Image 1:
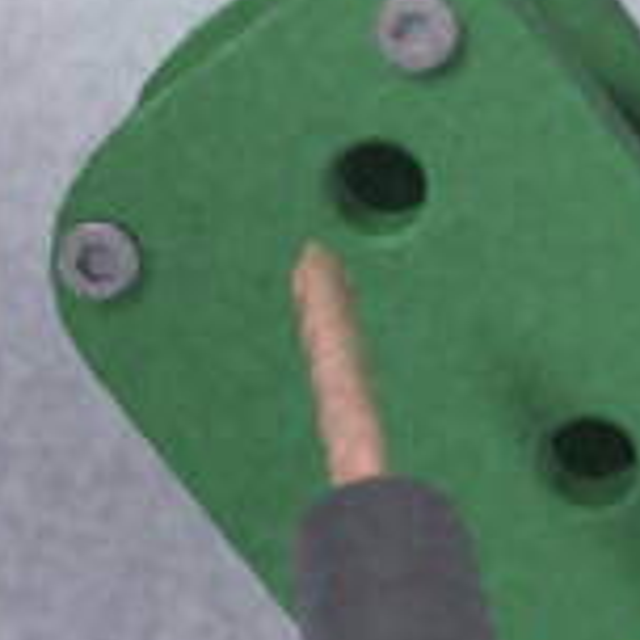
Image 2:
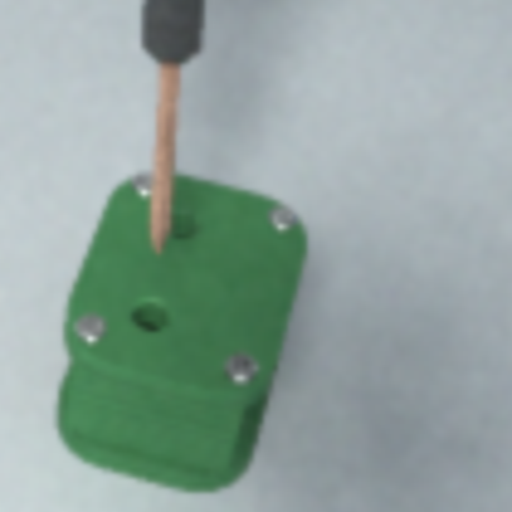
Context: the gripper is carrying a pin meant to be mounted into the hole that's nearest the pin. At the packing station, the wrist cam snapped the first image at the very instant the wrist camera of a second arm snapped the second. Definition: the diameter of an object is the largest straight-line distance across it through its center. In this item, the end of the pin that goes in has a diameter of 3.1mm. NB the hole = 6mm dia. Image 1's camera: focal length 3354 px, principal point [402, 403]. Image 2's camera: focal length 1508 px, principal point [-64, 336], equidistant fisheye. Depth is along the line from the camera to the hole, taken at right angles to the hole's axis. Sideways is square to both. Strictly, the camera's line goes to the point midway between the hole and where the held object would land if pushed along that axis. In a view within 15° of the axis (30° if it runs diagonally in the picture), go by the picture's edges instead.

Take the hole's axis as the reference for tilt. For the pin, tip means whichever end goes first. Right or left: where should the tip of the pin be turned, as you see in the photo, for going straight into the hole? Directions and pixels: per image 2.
left

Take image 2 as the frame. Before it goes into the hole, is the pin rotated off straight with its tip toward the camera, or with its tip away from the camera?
It's rotated with its tip toward the camera.

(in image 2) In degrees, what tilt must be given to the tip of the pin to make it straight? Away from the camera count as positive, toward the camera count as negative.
+15.2°

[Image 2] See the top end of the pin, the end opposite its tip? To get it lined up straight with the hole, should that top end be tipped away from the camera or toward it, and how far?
Toward the camera, 15.2 degrees.

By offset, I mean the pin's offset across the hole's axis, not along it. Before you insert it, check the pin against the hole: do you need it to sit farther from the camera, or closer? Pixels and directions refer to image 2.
Farther

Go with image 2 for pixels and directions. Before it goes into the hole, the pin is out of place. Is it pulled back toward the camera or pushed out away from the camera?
Pulled back
